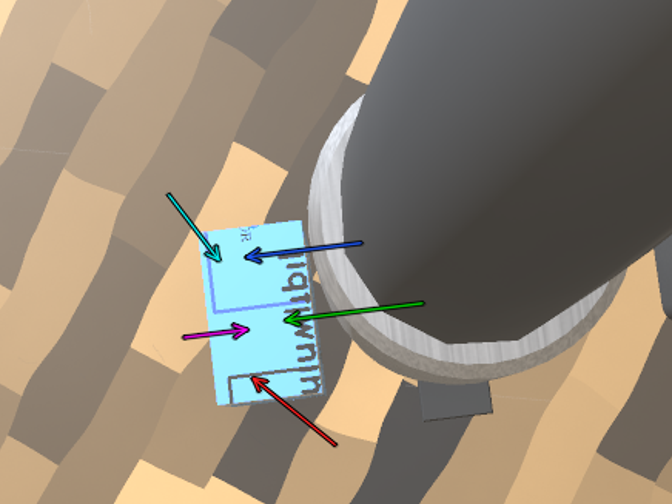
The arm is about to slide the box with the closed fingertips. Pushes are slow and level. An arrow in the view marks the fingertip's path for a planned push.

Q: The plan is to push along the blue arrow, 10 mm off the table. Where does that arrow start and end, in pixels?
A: From (361, 243) to (247, 257)

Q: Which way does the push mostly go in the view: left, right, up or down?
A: left

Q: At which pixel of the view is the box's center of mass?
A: (265, 318)

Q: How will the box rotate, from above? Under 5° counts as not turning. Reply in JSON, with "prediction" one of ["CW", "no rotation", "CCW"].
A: {"prediction": "CCW"}
